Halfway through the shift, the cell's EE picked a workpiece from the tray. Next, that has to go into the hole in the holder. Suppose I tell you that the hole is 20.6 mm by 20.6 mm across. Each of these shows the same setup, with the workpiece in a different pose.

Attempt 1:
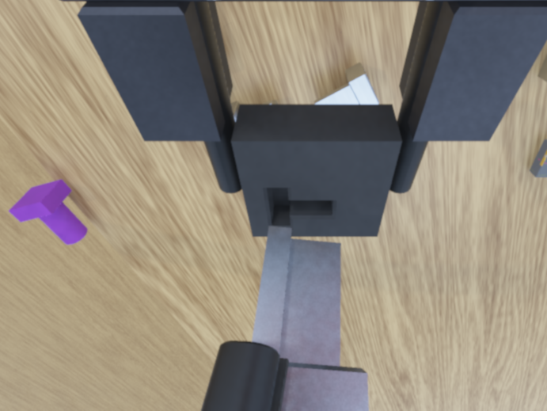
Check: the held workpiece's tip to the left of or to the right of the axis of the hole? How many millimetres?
Right, 1.2 mm

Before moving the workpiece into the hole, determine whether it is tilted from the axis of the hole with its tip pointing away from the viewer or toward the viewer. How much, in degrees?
Toward, 5°
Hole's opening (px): (301, 210)
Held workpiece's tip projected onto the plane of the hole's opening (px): (304, 206)

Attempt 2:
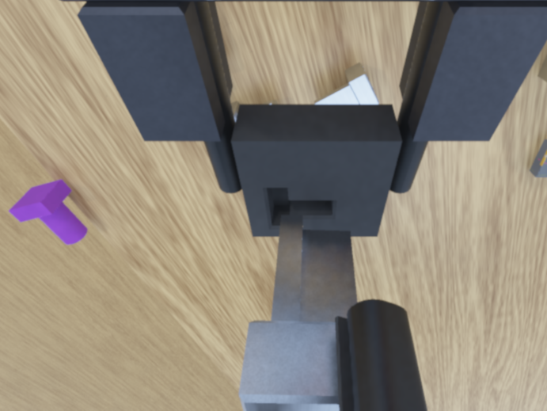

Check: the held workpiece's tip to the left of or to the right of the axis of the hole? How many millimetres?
Right, 4.6 mm

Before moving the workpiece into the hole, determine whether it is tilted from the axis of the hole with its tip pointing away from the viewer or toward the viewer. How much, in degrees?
Away, 7°
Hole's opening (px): (301, 210)
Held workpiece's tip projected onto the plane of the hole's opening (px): (315, 210)
